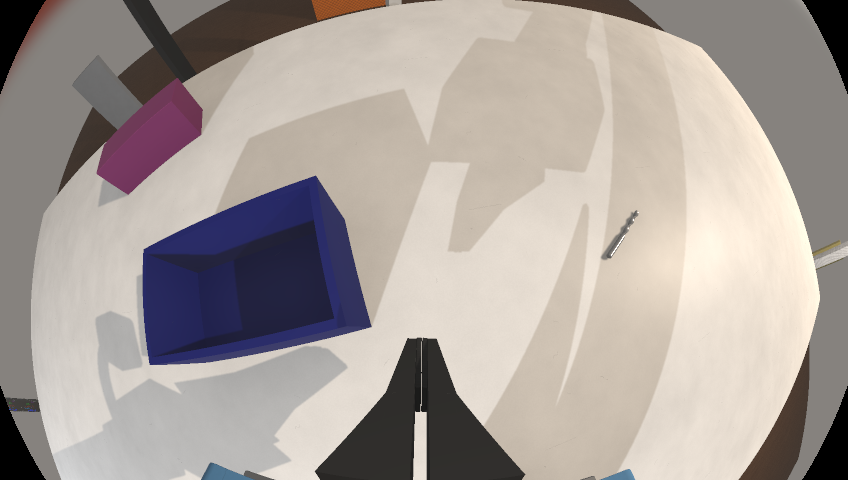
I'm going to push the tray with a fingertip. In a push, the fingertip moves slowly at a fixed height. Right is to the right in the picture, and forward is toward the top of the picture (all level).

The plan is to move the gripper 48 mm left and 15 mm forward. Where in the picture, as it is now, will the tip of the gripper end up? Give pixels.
(316, 312)

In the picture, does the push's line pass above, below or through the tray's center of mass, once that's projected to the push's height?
Through it

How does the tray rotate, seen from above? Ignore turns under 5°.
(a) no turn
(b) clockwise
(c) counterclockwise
a

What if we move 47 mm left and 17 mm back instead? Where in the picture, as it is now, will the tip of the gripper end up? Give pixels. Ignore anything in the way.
(315, 381)

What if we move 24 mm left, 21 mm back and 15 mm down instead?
(372, 388)

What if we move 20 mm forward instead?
(421, 304)

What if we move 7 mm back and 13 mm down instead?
(421, 363)

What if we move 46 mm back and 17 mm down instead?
(421, 434)
